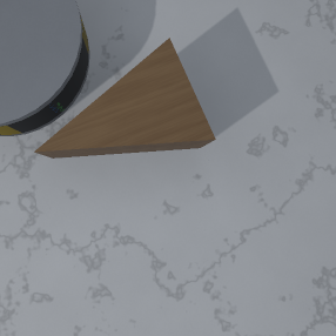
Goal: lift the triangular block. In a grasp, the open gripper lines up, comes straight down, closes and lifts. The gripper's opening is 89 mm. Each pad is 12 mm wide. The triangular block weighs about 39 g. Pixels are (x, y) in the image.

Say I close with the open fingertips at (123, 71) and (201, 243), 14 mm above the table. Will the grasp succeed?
Yes
